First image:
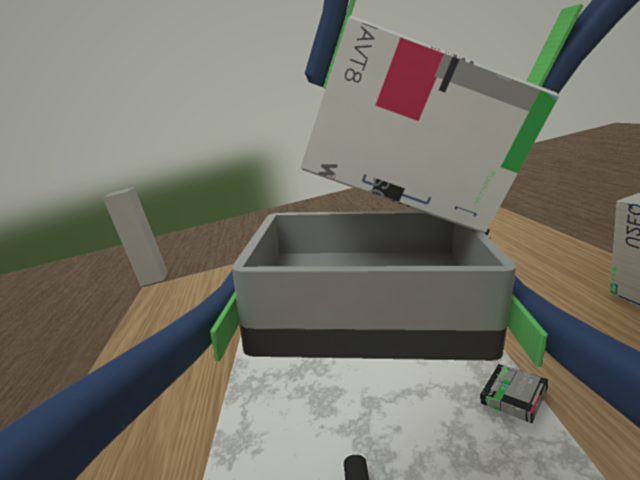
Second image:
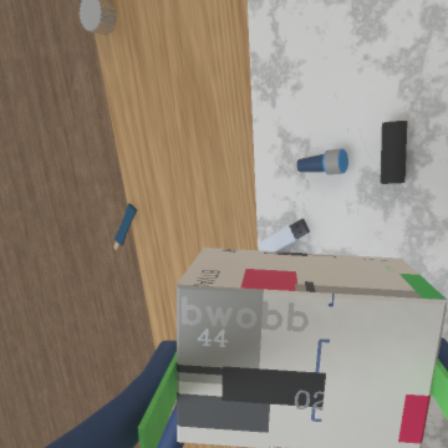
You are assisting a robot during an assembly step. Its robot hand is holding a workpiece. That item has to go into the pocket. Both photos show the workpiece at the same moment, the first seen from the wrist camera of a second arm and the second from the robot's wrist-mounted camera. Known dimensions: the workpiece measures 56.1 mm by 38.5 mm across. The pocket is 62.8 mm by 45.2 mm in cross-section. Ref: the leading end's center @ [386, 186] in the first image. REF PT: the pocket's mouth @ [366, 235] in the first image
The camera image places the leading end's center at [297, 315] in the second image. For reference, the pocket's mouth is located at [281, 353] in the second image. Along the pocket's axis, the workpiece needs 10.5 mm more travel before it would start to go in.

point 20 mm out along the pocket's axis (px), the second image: [257, 377]
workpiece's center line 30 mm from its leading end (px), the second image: [301, 358]
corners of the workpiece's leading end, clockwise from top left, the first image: [312, 150], [449, 198], [481, 232], [302, 170]
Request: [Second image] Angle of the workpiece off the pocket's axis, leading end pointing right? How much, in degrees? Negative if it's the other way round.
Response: -21
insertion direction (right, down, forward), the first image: [0.04, 0.94, 0.34]
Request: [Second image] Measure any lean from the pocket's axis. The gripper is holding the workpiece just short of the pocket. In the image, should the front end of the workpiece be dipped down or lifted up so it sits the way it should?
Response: down
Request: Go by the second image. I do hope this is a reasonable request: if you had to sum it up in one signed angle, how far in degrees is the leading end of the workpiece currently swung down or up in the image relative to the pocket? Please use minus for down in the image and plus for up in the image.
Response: +2°
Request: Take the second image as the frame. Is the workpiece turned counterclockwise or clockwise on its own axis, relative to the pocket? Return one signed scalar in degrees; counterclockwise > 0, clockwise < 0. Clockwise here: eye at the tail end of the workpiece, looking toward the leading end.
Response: 1
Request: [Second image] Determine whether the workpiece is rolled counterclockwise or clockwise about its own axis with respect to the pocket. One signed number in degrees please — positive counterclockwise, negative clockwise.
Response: 1
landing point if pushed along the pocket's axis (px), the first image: [386, 217]
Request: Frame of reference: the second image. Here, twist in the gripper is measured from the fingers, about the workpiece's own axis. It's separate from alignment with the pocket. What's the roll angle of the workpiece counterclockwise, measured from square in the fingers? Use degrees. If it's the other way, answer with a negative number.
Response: -5
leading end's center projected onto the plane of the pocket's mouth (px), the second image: [307, 306]
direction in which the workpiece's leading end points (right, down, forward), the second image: [0.06, -0.30, 0.95]
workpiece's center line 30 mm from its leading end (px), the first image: [425, 94]
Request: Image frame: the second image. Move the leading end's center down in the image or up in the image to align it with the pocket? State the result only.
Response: down
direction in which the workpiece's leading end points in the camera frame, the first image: [-0.32, 0.87, 0.36]
